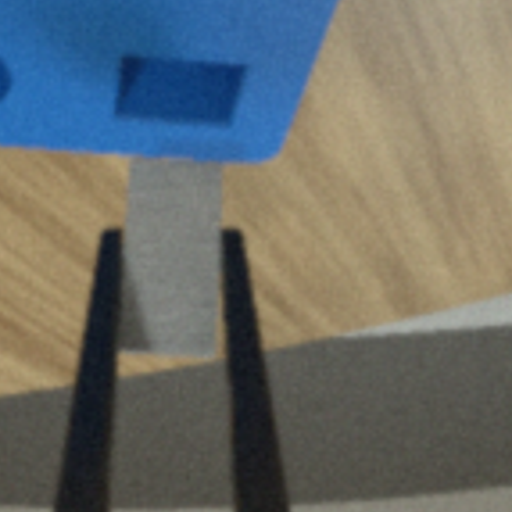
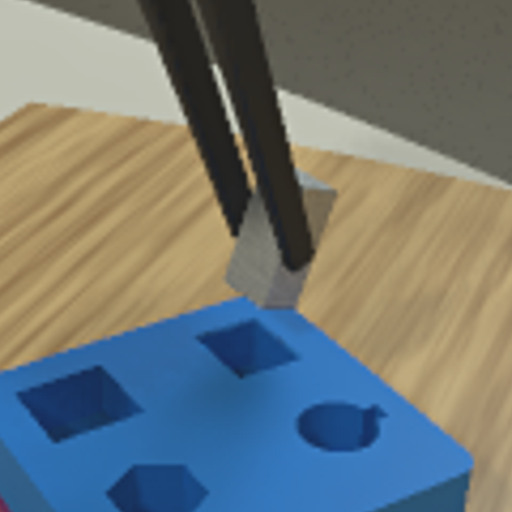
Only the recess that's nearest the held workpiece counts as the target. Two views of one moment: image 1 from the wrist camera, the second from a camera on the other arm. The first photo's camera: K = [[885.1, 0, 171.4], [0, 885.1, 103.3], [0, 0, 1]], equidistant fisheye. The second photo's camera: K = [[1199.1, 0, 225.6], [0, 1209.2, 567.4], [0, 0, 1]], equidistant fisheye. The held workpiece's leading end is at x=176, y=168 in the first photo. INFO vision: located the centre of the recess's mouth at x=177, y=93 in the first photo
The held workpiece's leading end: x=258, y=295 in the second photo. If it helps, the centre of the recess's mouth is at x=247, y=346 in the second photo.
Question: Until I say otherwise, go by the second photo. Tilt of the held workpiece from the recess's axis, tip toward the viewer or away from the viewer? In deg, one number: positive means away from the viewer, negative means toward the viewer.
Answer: -11
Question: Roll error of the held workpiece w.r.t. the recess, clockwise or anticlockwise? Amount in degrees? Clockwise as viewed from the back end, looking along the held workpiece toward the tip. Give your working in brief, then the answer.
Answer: Across its tip, its midline runs from x=239, y=282 to x=278, y=309
Matched to the recess, that would run from x=242, y=282 to x=275, y=309
So it's rolled about 7° anticlockwise
Final answer: 7 degrees anticlockwise
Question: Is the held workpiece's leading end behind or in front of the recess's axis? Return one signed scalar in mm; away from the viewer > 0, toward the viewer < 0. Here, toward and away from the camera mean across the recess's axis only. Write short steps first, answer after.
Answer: The second photo: tip at x=258, y=295, recess at x=247, y=346
The first photo: tip at x=176, y=168, recess at x=177, y=93
Let g be the gap along the axis, d the offset away from the second photo's camera, and s the offset to the right in the second photo
s ≈ 2.3 mm
In the second photo it looks 11.7 mm out along the axis: 0.84 g + 0.54 d = 11.7
In the first photo it looks -0.3 mm across the axis (right is positive): 0.76 d - 0.65 s = -0.3
Solving: g = 12.9 mm, d = 1.6 mm
Final answer: +1.6
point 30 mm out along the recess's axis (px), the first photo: x=178, y=255
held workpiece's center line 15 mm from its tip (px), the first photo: x=172, y=261
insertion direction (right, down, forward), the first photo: [0.00, -0.79, 0.61]
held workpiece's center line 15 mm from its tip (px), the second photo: x=279, y=236
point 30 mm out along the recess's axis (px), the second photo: x=250, y=232
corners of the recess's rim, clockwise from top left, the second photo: x=197, y=336, x=254, y=318, x=300, y=357, x=240, y=376
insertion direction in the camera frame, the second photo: [-0.01, 0.73, 0.68]
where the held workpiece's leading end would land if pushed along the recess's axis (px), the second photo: x=257, y=343
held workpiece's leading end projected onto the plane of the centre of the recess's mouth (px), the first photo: x=176, y=104
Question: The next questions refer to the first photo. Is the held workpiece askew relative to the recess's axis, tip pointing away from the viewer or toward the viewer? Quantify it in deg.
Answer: 20 degrees toward
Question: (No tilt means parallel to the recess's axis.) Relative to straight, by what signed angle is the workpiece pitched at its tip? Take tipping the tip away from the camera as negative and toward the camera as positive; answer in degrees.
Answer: +20°
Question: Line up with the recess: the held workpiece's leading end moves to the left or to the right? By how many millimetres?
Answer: 0.3 mm right
